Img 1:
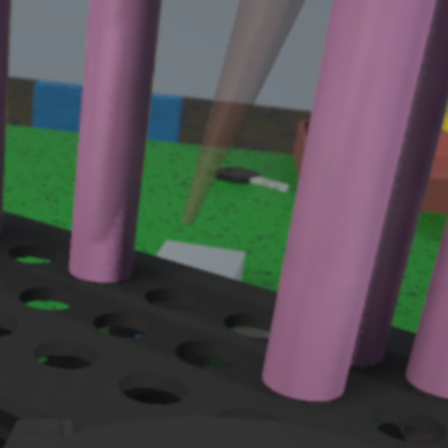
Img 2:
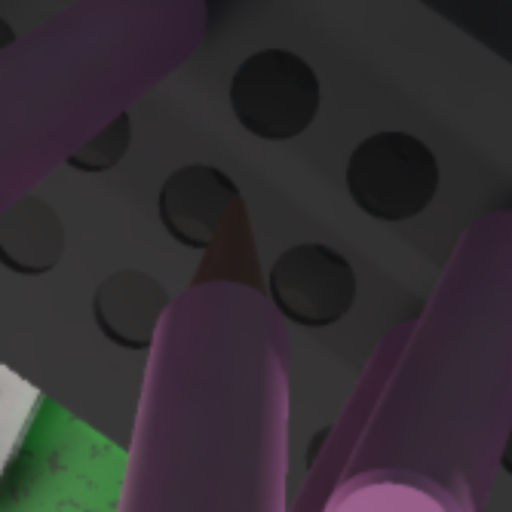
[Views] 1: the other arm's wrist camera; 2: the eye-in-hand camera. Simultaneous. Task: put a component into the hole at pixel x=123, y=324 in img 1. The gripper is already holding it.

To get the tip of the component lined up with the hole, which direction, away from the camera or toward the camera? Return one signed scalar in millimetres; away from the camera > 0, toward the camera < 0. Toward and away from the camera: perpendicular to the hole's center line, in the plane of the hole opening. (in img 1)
-7.0

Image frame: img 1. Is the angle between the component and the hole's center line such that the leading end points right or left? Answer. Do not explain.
Left
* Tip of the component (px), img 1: [187, 222]
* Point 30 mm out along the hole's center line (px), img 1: [140, 168]
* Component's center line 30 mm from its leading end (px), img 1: [248, 60]
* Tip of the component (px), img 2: [237, 205]
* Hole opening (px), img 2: [200, 207]
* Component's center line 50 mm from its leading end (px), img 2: [218, 361]
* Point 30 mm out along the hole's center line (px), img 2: [132, 281]
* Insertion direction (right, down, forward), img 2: [0.37, -0.45, 0.81]
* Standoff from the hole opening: 18.9 mm
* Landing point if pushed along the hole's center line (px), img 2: [274, 162]
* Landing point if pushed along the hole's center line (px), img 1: [174, 316]

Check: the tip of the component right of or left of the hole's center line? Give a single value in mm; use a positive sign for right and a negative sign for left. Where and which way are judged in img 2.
+9.4
